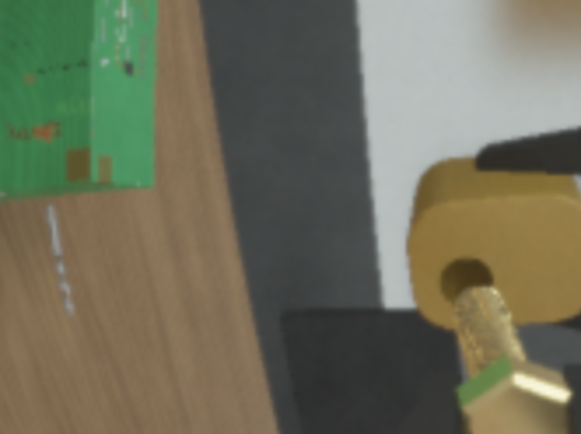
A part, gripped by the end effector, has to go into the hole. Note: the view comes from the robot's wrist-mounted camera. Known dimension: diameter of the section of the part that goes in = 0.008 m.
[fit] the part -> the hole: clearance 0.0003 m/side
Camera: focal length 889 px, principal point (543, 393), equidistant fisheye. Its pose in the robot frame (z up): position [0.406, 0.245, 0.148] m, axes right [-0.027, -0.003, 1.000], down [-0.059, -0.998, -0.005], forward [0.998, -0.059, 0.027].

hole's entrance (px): (466, 282)
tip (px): (478, 309)
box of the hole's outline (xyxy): [439, 257, 494, 307]
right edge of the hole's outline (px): (494, 282)
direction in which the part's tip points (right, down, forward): [-0.19, -0.47, 0.86]
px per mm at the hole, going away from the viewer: 5.8
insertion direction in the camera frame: [-0.08, -0.49, 0.87]
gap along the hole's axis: 8.7 mm
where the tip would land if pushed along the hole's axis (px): (477, 287)
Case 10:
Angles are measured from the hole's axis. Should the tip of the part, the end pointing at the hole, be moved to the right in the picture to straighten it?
Yes
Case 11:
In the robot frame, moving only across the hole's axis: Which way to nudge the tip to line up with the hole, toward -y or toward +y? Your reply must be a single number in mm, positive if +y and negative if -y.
0.7
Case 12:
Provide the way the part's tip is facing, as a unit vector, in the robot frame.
[0.89, 0.42, -0.17]
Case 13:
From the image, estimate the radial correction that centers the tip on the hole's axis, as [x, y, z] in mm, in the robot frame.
[-0.4, 0.7, -1.7]
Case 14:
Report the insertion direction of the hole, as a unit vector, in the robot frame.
[0.90, 0.44, -0.06]
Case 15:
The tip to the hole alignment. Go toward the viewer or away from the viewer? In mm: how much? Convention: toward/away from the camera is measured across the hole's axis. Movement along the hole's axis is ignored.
toward, 0.8 mm
